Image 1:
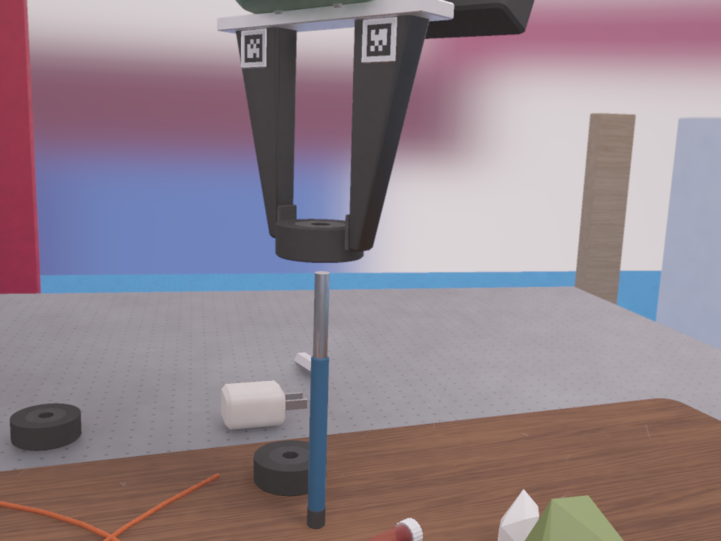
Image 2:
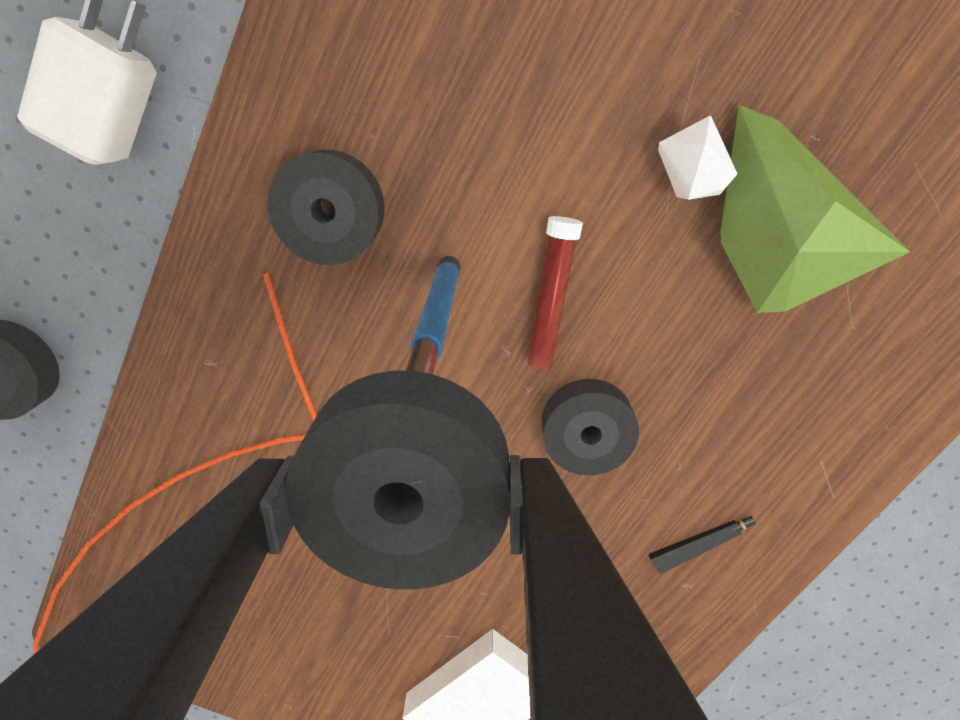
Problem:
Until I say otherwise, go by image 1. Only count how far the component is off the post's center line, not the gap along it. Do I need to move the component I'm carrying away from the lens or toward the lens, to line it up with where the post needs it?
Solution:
I need to move it away from the lens.
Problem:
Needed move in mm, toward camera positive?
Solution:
-3.9 mm
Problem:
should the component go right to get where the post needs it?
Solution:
yes
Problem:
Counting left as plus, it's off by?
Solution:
1.3 mm
